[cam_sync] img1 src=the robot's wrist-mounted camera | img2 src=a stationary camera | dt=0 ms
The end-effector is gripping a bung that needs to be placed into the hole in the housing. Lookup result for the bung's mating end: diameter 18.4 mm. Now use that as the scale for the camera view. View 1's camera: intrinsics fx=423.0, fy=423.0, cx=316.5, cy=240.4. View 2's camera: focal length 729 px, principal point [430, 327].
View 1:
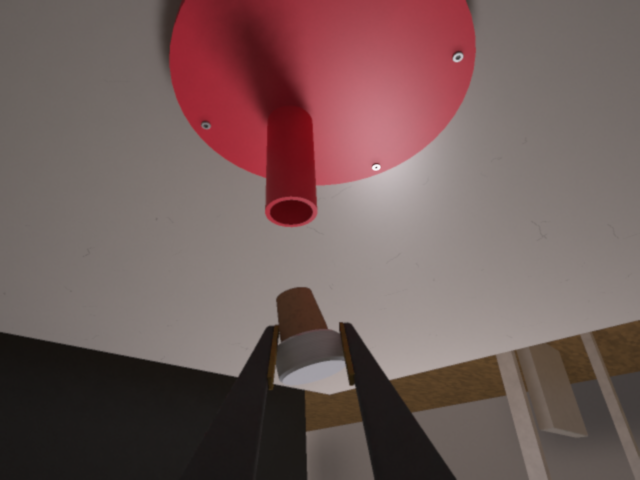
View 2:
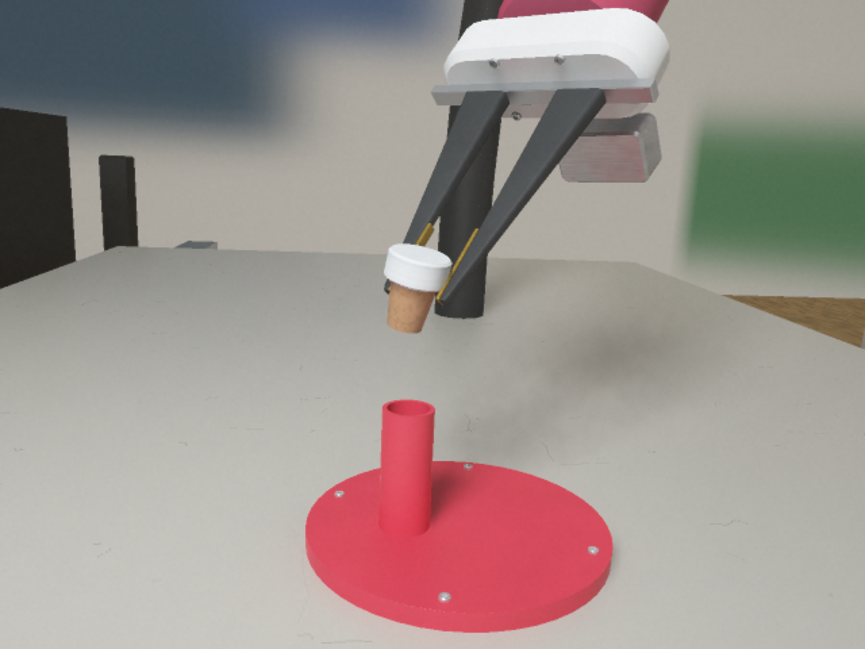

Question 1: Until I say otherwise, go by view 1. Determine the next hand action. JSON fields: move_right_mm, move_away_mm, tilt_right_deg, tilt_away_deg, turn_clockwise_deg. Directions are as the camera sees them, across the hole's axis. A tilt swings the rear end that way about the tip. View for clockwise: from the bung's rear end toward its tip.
{"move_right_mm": -0.5, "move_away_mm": -5.2, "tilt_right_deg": -13, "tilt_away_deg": 1, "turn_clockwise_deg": 0}
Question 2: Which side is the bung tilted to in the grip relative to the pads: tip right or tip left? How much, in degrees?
Left, 13°
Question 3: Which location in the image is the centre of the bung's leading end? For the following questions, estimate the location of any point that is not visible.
[293, 295]
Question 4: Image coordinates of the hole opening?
[291, 212]
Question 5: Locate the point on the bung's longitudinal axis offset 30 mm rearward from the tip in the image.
[313, 369]
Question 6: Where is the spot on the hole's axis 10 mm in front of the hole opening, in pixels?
[291, 232]
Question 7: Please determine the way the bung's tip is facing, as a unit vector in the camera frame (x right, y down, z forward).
[-0.27, -0.82, 0.51]
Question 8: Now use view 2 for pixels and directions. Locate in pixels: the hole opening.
[408, 408]
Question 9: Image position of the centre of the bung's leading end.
[404, 326]
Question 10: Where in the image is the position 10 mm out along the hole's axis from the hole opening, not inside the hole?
[409, 385]
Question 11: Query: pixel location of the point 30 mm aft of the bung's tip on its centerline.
[420, 257]
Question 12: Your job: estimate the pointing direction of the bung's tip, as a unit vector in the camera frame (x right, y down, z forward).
[-0.22, 0.91, 0.34]
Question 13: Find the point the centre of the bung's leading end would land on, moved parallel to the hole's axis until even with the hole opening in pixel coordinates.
[401, 411]
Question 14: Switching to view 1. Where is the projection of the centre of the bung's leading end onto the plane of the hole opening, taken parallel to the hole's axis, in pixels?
[292, 219]
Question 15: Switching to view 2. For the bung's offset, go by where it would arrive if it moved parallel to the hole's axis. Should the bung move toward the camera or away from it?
away
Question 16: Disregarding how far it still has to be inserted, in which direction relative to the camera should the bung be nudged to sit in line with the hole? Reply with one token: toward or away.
away
